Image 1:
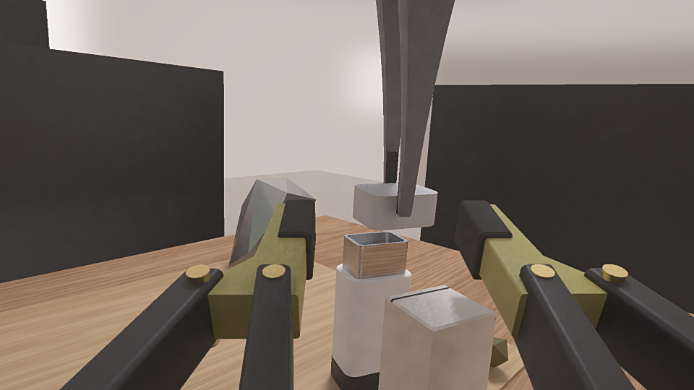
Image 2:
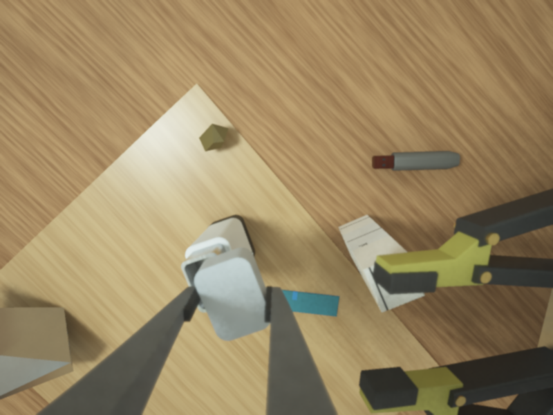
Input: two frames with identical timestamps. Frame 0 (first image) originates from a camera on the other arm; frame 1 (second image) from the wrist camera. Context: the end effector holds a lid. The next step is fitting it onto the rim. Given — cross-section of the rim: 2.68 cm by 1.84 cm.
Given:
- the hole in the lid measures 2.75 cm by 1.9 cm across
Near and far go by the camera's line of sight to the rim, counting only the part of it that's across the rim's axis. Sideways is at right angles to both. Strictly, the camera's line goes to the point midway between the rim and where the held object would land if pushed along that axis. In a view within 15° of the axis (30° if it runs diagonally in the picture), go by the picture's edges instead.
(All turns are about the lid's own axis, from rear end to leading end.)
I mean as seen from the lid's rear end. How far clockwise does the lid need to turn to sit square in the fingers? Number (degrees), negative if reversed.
20
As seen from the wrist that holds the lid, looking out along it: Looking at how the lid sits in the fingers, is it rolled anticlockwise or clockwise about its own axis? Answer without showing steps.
Anticlockwise
